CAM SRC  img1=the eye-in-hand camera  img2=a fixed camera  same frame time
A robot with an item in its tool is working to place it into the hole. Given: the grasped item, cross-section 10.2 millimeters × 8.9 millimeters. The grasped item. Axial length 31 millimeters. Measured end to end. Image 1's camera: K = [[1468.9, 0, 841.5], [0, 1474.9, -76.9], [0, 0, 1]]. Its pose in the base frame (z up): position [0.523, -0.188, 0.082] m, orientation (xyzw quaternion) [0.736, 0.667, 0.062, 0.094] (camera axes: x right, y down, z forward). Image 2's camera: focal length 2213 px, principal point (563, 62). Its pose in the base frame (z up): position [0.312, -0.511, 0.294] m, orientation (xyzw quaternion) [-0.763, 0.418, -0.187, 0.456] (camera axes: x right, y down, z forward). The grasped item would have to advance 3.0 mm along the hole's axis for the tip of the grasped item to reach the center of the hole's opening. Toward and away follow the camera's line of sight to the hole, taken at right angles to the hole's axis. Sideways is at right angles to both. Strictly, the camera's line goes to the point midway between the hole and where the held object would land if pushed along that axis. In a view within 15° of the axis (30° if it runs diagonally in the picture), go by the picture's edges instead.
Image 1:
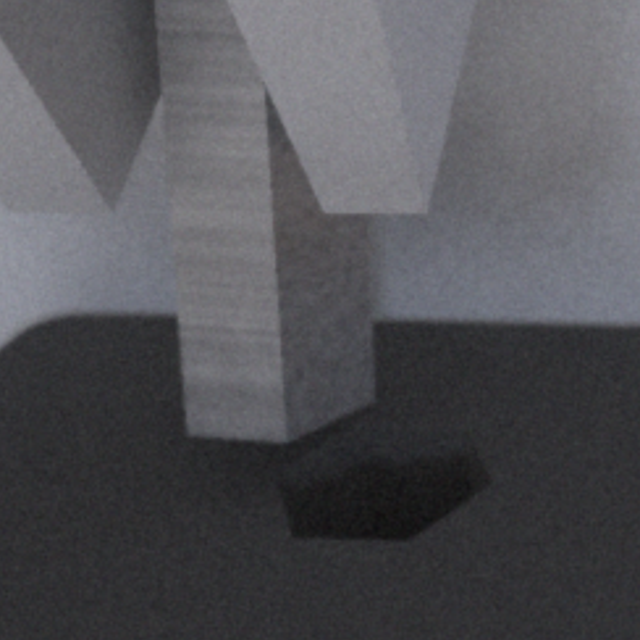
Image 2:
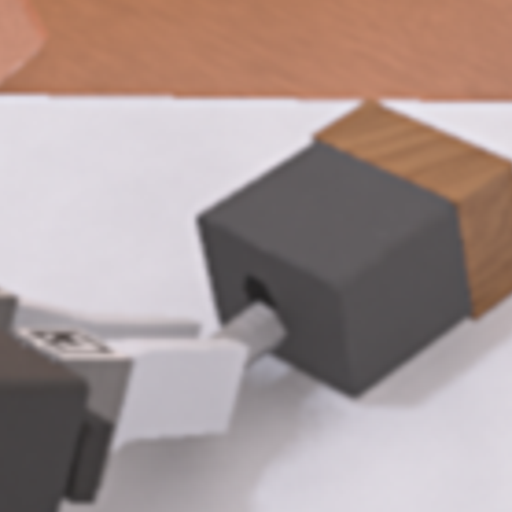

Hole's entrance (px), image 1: (384, 477)
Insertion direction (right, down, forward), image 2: [0.67, -0.44, 0.60]
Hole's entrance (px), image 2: (259, 296)
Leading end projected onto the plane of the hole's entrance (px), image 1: (285, 446)
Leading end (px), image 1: (281, 393)
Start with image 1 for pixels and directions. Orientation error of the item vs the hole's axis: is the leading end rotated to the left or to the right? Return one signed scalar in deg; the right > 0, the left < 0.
-1
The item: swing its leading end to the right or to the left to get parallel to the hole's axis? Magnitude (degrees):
1° right
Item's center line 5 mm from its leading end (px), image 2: (251, 336)
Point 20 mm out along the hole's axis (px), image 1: (358, 100)
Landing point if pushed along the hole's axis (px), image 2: (279, 316)
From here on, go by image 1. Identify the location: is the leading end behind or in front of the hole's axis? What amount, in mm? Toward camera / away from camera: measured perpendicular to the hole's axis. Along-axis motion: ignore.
5 mm behind
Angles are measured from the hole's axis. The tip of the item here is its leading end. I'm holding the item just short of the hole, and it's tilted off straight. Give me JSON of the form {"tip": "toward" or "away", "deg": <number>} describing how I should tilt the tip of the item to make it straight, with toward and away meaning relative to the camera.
{"tip": "away", "deg": 2}
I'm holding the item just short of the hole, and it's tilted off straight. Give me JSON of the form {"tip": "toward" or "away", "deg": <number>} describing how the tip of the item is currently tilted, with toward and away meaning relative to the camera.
{"tip": "toward", "deg": 2}
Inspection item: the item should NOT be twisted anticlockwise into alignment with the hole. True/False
False
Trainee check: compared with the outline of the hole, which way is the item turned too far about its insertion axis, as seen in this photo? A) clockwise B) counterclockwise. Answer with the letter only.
A
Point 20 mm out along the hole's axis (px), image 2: (186, 345)
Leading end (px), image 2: (269, 323)
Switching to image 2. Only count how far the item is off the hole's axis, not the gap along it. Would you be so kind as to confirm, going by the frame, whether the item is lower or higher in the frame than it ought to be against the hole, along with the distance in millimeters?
Lower, 6 mm
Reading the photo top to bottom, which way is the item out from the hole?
Toward the bottom
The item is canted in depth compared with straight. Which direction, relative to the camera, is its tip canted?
Toward the camera
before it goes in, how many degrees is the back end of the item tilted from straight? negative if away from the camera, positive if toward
-2°
